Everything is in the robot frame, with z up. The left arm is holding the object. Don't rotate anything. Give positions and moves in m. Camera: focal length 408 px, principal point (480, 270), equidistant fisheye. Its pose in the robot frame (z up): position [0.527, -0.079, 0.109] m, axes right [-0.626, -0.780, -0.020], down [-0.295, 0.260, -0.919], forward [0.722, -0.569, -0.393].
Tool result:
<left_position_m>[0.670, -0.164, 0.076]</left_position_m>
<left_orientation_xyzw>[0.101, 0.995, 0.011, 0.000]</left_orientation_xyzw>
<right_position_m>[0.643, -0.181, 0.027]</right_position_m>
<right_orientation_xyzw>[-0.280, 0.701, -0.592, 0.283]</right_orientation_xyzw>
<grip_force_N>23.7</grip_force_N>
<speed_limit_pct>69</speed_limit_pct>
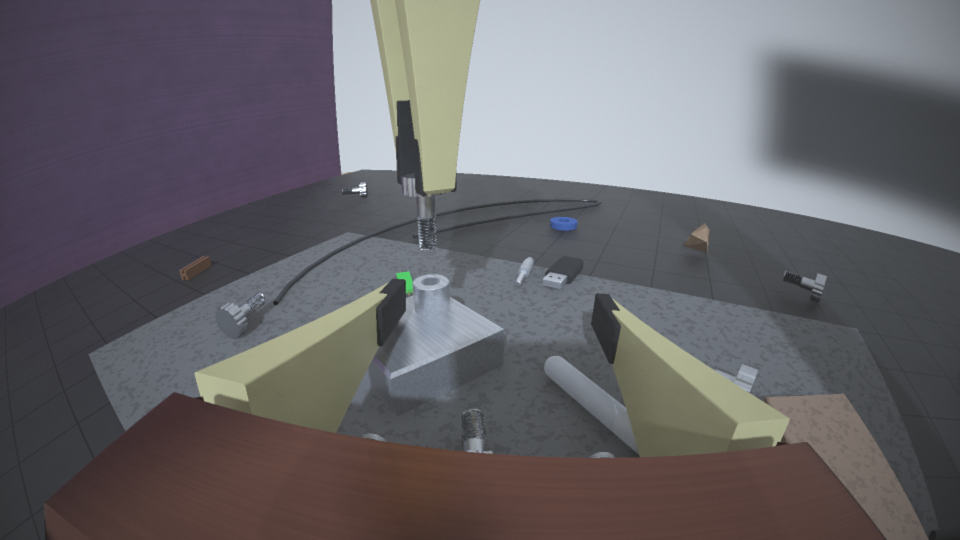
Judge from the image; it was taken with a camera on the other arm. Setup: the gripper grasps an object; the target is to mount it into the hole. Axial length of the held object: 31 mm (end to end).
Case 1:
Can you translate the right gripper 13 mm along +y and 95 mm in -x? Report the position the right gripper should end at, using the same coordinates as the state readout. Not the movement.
[0.548, -0.168, 0.027]
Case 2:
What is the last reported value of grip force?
23.7 N
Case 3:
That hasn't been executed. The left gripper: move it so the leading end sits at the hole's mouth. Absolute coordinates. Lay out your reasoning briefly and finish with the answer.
Now at [0.670, -0.164, 0.076]
Move by [0.000, 0.000, -0.016]
x: 0.670 + 0.000 = 0.670
y: -0.164 + 0.000 = -0.164
z: 0.076 - 0.016 = 0.060
=> [0.670, -0.164, 0.060]
